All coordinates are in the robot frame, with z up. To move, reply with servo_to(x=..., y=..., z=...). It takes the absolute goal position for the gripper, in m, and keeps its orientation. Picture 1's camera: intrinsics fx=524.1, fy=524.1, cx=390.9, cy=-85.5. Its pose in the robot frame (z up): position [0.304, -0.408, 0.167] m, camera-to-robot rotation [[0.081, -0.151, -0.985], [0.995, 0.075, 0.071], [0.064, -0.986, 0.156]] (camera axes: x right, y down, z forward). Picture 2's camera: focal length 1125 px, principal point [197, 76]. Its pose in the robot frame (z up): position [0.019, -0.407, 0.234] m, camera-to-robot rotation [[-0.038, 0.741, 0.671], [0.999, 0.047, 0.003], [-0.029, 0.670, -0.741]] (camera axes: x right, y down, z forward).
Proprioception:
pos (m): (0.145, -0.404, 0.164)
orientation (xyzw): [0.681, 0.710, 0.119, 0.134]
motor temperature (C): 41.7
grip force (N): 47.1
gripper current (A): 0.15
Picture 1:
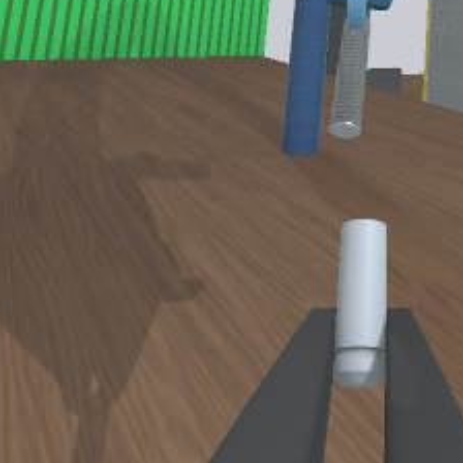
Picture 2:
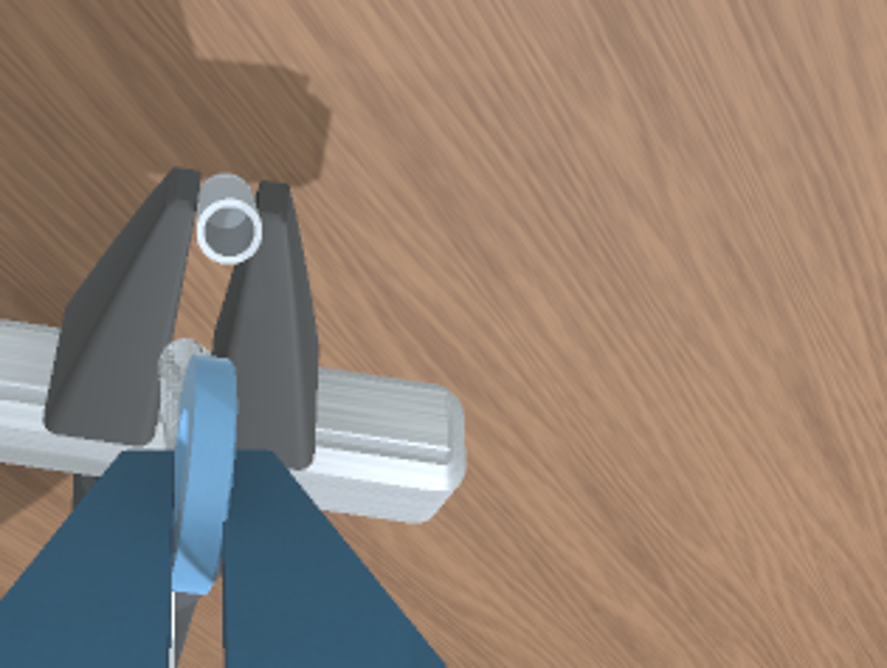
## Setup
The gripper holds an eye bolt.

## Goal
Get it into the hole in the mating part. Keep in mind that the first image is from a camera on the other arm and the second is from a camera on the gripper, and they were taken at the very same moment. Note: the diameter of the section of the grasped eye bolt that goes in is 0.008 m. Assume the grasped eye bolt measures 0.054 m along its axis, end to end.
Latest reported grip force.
47.1 N
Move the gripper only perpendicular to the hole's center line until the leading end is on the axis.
servo_to(x=0.131, y=-0.397, z=0.153)
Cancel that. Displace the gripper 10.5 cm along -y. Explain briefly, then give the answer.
Now at (0.145, -0.404, 0.164)
Move by (0.000, -0.105, 0.000)
x: 0.145 + 0.000 = 0.145
y: -0.404 - 0.105 = -0.509
z: 0.164 + 0.000 = 0.164
=> servo_to(x=0.145, y=-0.509, z=0.164)
